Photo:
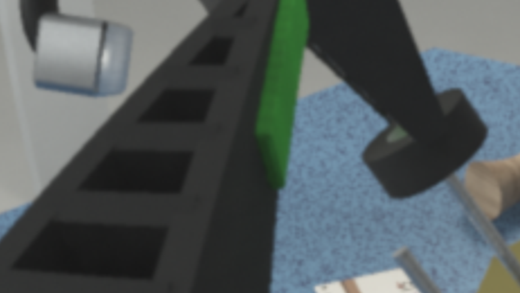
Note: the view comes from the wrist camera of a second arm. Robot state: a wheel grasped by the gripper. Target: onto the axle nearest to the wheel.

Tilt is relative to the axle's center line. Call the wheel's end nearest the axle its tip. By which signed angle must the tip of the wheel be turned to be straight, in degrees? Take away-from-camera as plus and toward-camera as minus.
-5.8°

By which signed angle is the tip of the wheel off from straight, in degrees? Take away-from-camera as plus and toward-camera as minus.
+5.8°
